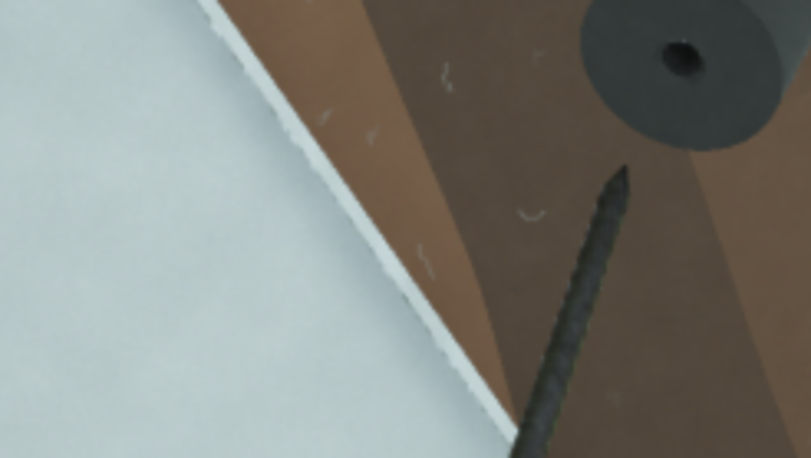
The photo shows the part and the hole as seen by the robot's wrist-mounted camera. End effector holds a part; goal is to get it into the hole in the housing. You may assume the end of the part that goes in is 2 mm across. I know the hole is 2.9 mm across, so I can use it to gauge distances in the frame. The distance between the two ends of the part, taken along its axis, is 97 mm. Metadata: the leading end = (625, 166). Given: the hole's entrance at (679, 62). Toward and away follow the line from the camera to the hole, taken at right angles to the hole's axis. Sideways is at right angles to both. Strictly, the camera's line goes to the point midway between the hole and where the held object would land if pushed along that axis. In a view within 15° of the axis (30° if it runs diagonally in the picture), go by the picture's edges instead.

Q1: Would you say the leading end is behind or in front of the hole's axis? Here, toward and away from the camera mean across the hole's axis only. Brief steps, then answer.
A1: Leading end at (625, 166), hole at (679, 62)
Gap along the axis ≈ 11.2 mm
Pushed straight in, it lands at (680, 74)
Its miss has a component of 10.4 px away from the viewer
Scale that way ≈ 11.16 px/mm
Offset = 10.4 / 11.16 = 0.9 mm
=> behind
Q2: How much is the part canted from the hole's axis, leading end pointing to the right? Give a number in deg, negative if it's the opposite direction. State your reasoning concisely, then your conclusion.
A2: Leading end at (625, 166)
20 mm back along its center line: (556, 368)
If it were straight, that would be at (508, 360)
The difference has a component of 45.8 px to the right
At about 17.03 px/mm, that's 45.8 / 17.03 = 2.7 mm
Its back end leans asin(2.7 / 20) = 8° that way, so its leading end points to the left
=> -8
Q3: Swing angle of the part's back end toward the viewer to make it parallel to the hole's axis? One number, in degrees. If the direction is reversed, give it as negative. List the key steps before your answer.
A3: Leading end at (625, 166)
20 mm back along its center line: (556, 368)
If it were straight, that would be at (508, 360)
The difference has a component of 14.8 px toward the viewer
At about 11.52 px/mm, that's 14.8 / 11.52 = 1.3 mm
Its back end leans asin(1.3 / 20) = 4° that way, so its leading end points away from the viewer
=> -4
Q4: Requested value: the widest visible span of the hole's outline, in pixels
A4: 42
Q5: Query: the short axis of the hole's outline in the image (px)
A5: 33
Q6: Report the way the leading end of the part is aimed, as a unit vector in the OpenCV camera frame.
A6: [0.21, -0.58, 0.79]
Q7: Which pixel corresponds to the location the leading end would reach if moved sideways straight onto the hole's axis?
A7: (624, 153)
